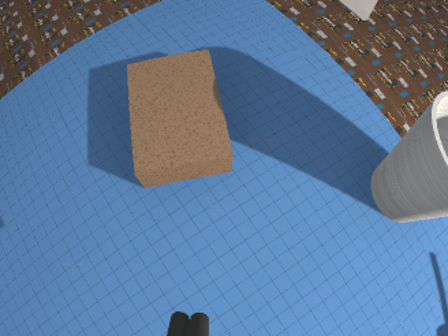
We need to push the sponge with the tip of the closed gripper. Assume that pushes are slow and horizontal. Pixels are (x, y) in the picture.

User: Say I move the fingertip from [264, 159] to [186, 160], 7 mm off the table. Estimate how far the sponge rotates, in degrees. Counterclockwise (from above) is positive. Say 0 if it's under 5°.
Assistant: -27
